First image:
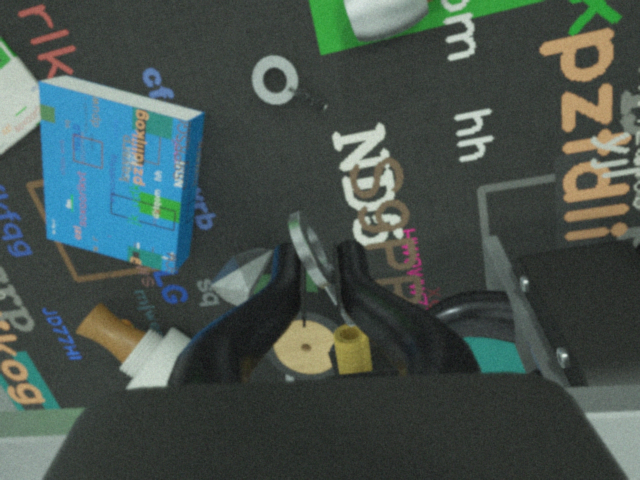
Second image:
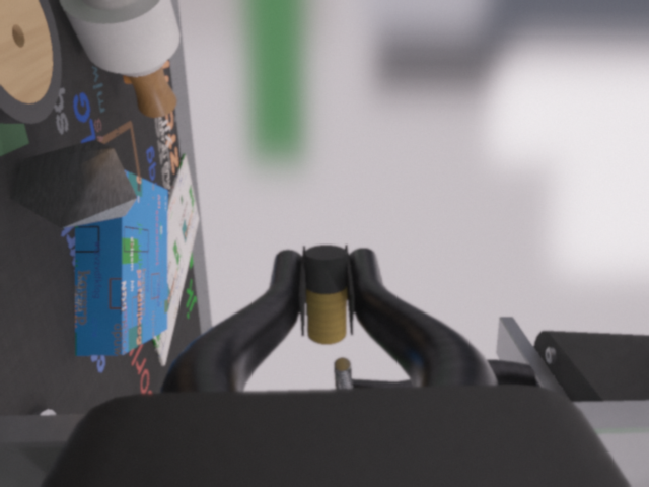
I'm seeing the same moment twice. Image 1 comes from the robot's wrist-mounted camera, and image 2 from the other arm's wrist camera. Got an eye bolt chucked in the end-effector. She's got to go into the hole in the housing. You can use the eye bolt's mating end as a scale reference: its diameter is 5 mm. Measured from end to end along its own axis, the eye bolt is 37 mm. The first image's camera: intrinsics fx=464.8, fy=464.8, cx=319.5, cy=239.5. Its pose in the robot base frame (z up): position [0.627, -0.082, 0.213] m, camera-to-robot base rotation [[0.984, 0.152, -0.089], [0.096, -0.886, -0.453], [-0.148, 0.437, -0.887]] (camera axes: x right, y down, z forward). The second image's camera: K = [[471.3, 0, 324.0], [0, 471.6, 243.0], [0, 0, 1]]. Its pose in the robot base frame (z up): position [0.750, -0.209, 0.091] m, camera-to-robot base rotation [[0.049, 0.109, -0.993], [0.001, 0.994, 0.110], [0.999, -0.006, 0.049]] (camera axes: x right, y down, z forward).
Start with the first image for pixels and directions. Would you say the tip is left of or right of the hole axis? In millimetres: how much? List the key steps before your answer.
Tip at [354, 320], hole at [350, 333]
Gap along the axis ≈ 7.6 mm
Pushed straight in, it lands at [357, 341]
Its miss has a component of 6.0 px right
Scale that way ≈ 3.3 px/mm
Offset = 6.0 / 3.3 = 1.8 mm
Final answer: Right, 1.8 mm
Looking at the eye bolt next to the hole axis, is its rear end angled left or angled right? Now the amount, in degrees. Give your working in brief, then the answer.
Tip at [354, 320]
30 mm back along its center line: [306, 239]
If it were straight, that would be at [341, 228]
The difference has a component of 35.8 px left
At about 3.79 px/mm, that's 35.8 / 3.79 = 9.4 mm
Its rear end leans asin(9.4 / 30) = 18° that way, so its tip points right
Final answer: Left, 18°
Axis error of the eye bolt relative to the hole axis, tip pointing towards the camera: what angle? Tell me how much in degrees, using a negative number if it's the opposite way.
0
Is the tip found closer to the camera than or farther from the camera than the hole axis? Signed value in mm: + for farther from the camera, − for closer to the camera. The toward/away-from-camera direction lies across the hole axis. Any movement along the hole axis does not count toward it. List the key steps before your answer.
The first image: tip at [354, 320], hole at [350, 333]
The second image: tip at [342, 364], hole at [326, 335]
Let g be the gap along the axis, d the offset away from the first image's camera, and s the offset to the right in the first image
s ≈ 1.8 mm
In the first image it looks 3.3 mm out along the axis: 0.79 g + 0.61 d = 3.3
In the second image it looks 4.1 mm across the axis (right is positive): -0.99 d - 0.13 s = 4.1
Solving: g = 7.6 mm, d = -4.4 mm
Final answer: -4.4
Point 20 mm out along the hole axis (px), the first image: [341, 277]
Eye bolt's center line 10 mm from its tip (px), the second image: [343, 386]
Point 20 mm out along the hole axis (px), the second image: [327, 396]
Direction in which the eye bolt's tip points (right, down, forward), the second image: [-0.06, -0.78, -0.62]
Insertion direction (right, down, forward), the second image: [-0.01, -0.94, -0.35]
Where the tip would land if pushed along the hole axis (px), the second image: [342, 339]
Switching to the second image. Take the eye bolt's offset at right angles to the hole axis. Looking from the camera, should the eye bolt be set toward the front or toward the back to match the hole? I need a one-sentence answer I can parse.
It should be set toward the back.
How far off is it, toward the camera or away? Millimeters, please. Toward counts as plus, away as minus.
+2.3 mm
